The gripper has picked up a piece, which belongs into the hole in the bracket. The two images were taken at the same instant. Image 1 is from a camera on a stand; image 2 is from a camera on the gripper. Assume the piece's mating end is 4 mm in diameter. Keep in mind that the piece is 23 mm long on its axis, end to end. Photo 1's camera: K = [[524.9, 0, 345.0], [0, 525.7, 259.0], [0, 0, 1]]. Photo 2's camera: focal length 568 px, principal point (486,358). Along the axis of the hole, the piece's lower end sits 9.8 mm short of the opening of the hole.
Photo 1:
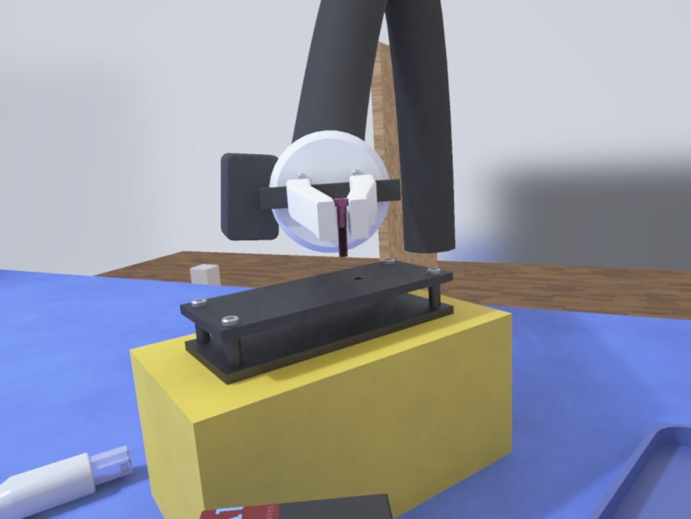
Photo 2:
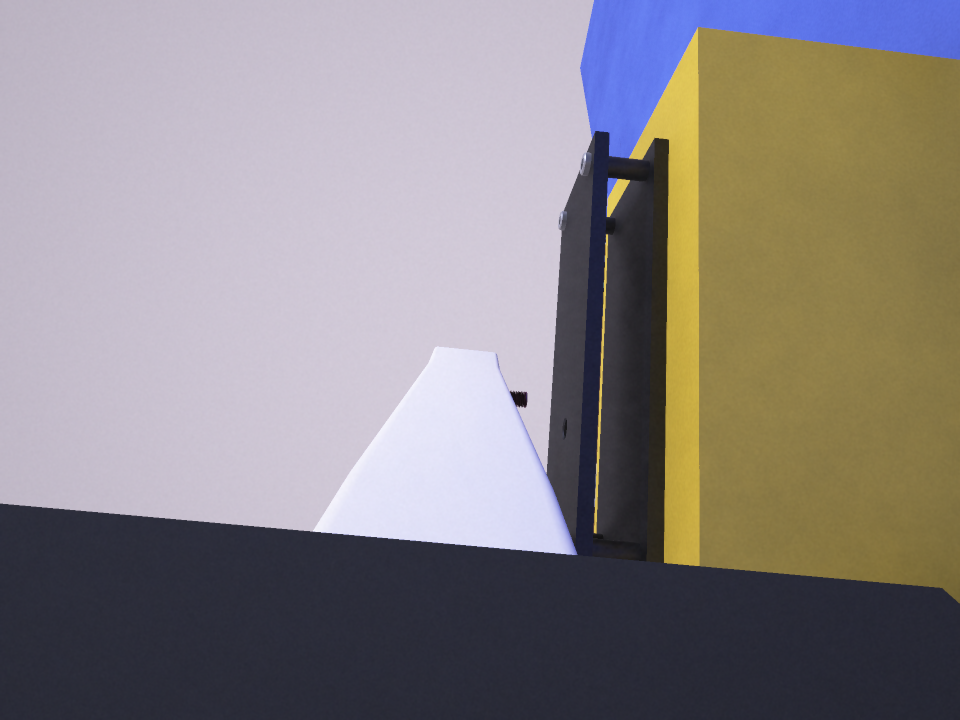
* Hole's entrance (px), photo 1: (358,278)
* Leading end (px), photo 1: (343,256)
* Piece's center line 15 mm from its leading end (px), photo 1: (341,219)
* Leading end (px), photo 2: (526,399)
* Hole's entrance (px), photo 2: (564,428)
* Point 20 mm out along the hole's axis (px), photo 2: (480,420)
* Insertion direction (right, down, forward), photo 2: [0.99, 0.10, 0.04]
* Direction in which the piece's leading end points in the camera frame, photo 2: [1.00, 0.07, 0.06]
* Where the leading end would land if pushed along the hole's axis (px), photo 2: (567,403)
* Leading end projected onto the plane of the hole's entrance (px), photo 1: (344,279)

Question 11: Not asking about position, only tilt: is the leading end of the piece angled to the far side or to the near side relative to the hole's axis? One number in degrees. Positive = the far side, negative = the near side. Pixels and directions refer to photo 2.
1

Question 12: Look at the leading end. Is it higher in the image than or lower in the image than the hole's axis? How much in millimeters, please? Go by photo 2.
6 mm higher
